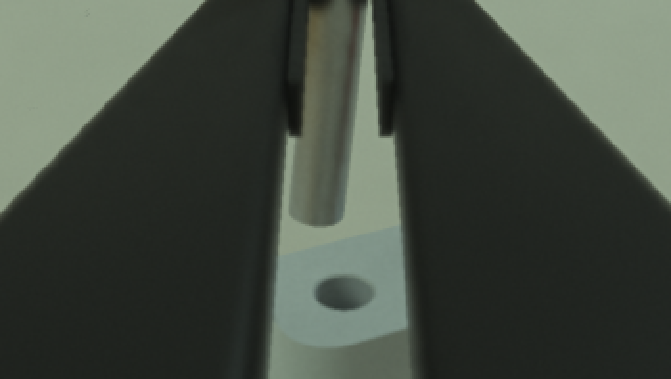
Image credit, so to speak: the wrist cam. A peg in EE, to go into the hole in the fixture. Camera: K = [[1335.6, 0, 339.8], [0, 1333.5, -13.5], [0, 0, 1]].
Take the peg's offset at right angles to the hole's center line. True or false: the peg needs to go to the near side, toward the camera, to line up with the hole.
True

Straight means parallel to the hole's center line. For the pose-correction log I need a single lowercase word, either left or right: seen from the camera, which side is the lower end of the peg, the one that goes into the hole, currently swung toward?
left

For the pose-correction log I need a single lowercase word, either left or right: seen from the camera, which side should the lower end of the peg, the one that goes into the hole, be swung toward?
right

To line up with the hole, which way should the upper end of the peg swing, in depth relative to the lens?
Toward the lens

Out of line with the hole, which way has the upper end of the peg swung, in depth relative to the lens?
Away from the lens

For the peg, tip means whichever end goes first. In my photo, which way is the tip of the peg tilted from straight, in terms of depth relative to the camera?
Toward the camera

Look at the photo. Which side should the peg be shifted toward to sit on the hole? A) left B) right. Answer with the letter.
B
